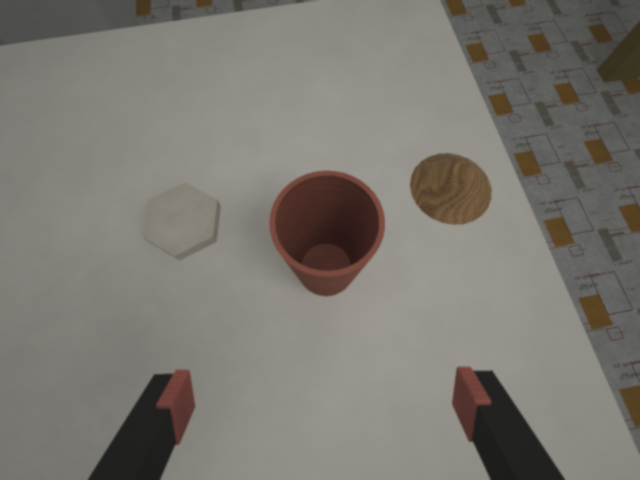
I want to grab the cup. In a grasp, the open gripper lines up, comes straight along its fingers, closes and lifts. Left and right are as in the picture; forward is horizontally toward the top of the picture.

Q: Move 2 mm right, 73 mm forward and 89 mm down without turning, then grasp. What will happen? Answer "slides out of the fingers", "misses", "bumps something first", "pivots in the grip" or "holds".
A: holds
